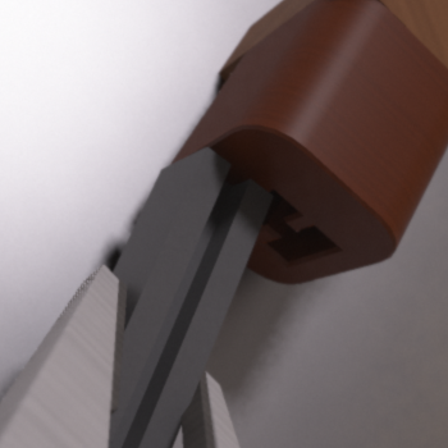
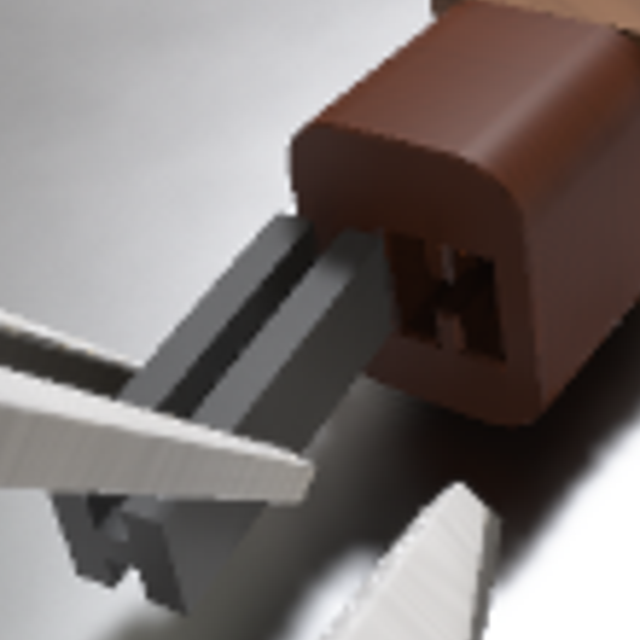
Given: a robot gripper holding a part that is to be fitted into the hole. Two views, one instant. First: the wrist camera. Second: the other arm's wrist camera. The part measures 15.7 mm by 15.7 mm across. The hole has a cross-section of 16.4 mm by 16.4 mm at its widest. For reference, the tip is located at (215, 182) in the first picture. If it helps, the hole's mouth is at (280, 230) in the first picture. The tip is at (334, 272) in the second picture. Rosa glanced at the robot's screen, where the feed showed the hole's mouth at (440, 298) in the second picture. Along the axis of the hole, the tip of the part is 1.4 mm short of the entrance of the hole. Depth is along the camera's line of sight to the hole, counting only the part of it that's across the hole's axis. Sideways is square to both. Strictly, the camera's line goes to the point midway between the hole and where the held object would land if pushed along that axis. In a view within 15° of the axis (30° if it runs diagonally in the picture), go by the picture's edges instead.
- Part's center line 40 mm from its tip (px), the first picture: (131, 377)
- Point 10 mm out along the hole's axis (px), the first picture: (256, 271)
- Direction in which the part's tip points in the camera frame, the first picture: [0.38, -0.85, 0.37]
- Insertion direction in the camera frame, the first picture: [0.50, -0.77, 0.40]
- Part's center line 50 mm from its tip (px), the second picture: (128, 535)
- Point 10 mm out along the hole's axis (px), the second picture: (396, 344)
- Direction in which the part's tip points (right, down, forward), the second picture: [0.37, -0.69, 0.62]
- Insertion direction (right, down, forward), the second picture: [0.49, -0.66, 0.57]
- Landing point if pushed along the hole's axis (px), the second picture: (341, 265)
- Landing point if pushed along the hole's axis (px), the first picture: (219, 176)

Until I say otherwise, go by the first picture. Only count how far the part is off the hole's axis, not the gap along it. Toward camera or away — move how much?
6 mm away from the camera.

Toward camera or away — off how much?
6 mm toward the camera.

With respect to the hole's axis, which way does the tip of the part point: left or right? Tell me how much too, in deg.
Left, 8°

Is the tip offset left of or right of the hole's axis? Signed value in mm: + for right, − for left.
-15

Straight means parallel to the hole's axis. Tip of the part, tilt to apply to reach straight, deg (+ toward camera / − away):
-2°

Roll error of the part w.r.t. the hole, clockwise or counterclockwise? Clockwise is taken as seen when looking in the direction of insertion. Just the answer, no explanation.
Clockwise

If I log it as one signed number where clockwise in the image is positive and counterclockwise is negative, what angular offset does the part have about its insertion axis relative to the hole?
4°
